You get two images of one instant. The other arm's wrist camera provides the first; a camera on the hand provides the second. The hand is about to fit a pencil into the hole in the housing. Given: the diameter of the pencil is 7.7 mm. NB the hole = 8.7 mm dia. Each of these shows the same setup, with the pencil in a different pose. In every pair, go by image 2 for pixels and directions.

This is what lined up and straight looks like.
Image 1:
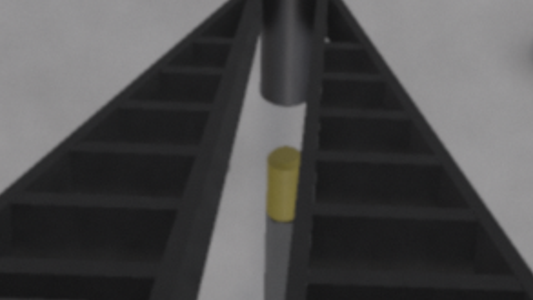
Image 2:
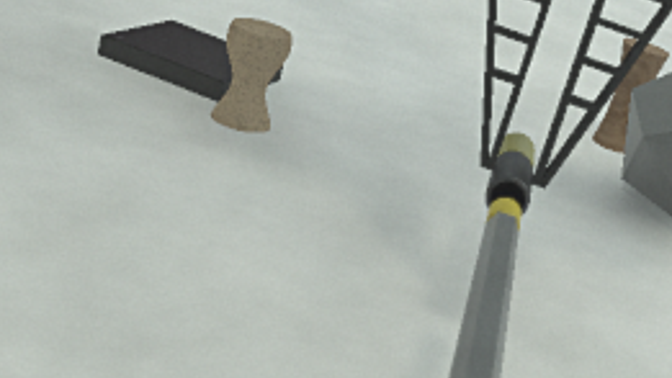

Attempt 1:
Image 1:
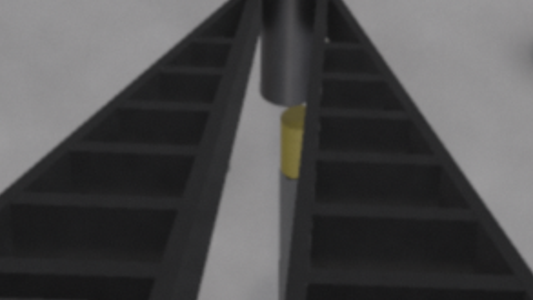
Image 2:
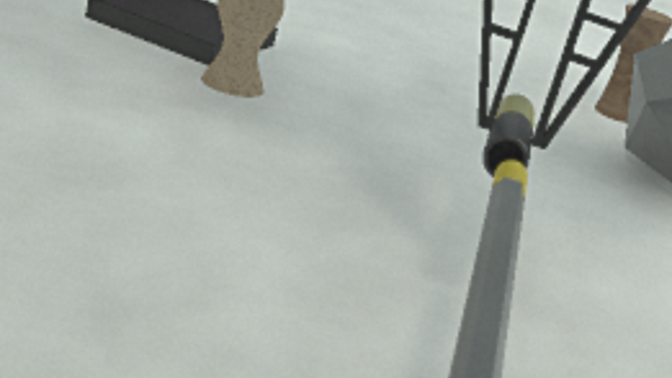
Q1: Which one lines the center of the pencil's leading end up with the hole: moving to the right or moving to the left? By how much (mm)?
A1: left, 2 mm
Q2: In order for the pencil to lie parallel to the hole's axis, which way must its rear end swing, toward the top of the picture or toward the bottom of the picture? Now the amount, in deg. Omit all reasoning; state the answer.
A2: up, 3.5°

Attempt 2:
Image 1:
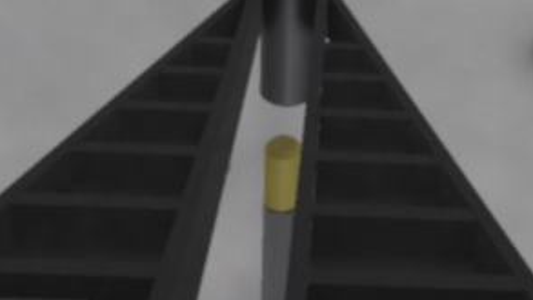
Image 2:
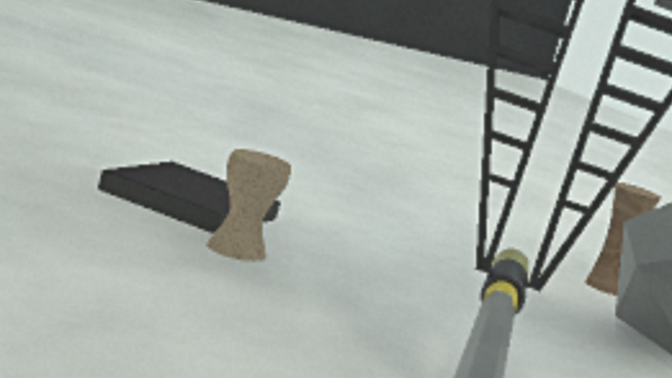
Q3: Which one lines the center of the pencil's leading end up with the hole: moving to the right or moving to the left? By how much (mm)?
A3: 0 mm
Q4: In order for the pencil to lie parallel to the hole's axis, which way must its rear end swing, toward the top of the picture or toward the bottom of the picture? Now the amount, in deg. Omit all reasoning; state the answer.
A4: 0.0°

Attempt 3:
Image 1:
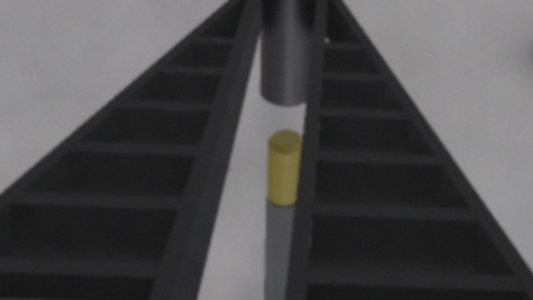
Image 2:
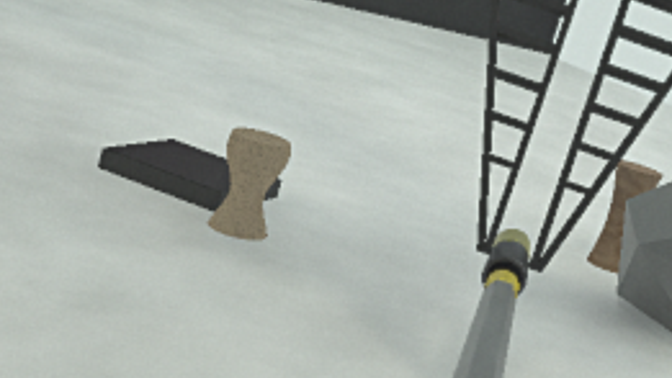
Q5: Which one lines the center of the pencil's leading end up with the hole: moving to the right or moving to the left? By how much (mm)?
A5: 0 mm
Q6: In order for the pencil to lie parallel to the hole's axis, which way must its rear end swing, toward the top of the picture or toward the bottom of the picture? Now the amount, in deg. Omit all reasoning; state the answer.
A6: 0.0°
